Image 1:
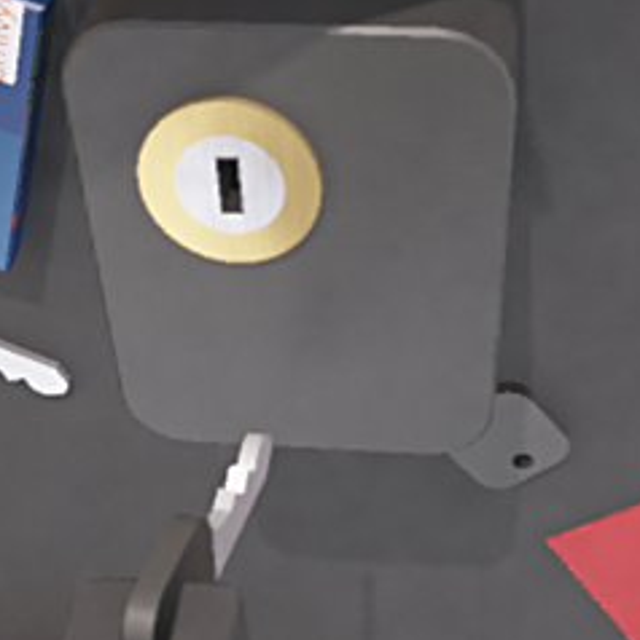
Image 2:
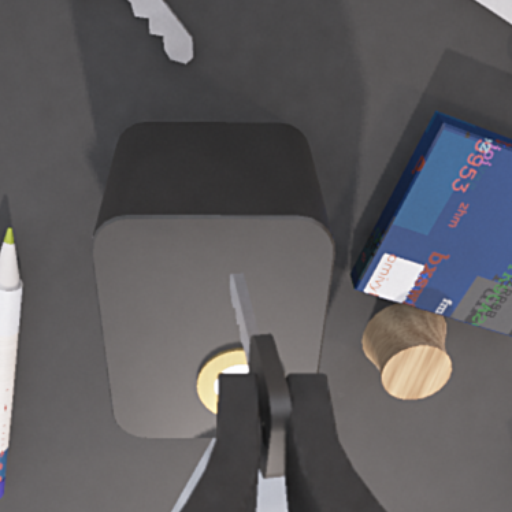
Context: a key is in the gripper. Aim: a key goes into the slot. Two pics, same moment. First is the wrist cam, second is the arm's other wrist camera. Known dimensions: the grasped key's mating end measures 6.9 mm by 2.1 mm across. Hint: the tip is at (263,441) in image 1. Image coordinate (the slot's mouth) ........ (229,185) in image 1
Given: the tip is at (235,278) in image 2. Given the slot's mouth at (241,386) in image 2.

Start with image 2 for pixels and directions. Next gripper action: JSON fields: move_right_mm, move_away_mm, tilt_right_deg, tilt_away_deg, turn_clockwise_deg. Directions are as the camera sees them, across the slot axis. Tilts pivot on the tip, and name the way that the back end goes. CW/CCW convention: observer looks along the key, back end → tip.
{"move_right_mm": 0.3, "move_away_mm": 33.9, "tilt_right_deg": -7, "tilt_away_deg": -7, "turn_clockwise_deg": 0}
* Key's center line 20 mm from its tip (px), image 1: (215,538)
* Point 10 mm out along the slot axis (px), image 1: (214,235)
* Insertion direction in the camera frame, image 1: [0.10, -0.72, 0.68]
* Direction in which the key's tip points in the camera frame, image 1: [0.23, -0.63, 0.74]
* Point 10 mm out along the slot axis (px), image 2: (242,414)
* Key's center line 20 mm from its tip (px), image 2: (251,346)
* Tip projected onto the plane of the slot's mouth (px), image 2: (234,260)
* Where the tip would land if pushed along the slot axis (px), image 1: (271,405)
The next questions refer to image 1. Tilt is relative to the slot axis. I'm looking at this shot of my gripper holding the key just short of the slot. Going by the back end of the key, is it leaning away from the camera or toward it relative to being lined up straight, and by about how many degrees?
Toward the camera, 4°
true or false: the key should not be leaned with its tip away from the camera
true
